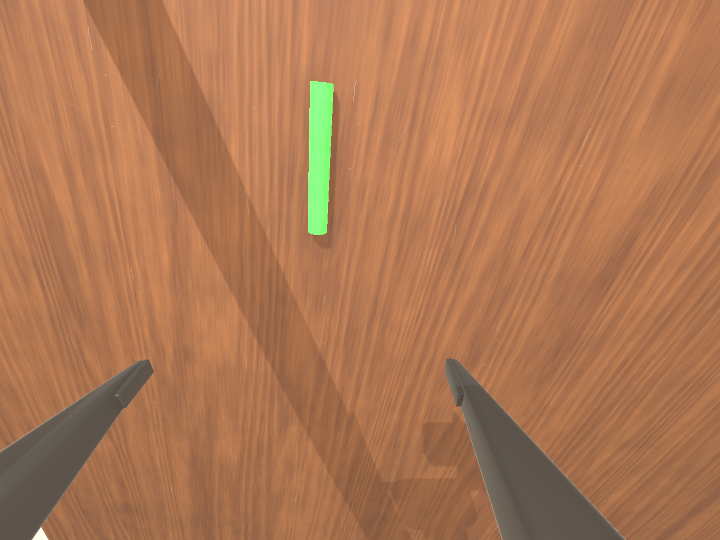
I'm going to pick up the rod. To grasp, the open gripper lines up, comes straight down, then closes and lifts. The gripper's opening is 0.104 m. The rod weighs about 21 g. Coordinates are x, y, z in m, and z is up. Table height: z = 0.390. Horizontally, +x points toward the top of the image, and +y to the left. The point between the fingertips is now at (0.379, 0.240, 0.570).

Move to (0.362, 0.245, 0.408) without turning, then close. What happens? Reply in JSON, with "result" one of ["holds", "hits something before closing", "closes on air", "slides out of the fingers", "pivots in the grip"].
{"result": "closes on air"}

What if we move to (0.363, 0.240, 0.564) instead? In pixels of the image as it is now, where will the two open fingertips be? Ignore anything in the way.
(174, 385) and (435, 383)

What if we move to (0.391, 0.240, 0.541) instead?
(184, 294) and (431, 294)

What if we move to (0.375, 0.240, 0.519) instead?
(215, 297) and (420, 296)
